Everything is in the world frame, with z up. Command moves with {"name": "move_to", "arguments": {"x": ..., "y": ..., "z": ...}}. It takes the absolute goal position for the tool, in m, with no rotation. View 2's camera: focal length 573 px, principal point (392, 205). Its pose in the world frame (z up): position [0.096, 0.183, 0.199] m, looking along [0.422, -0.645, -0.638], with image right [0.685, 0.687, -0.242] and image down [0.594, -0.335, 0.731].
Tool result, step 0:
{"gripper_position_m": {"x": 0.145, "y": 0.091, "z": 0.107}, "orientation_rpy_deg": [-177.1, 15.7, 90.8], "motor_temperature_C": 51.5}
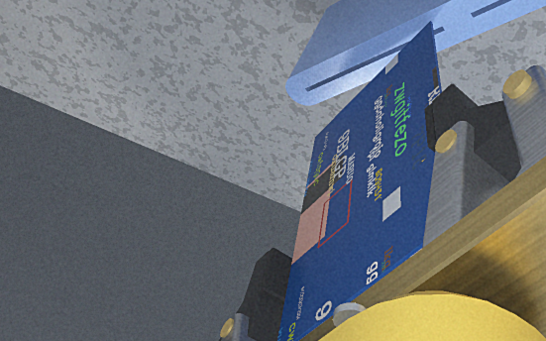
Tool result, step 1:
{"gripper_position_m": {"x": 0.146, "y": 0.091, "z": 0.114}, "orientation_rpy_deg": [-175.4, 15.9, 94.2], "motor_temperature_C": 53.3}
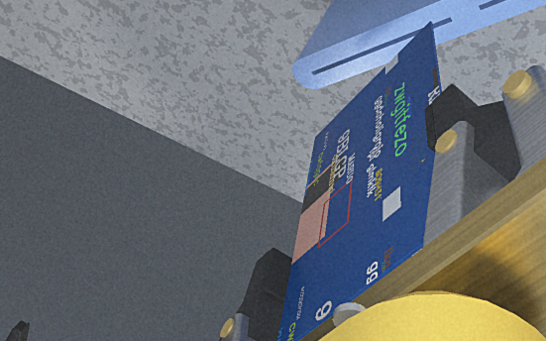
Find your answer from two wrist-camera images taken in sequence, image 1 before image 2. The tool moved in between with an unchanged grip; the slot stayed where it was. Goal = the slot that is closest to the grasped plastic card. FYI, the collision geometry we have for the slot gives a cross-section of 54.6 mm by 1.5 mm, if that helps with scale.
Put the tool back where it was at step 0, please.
{"name": "move_to", "arguments": {"x": 0.145, "y": 0.091, "z": 0.107}}
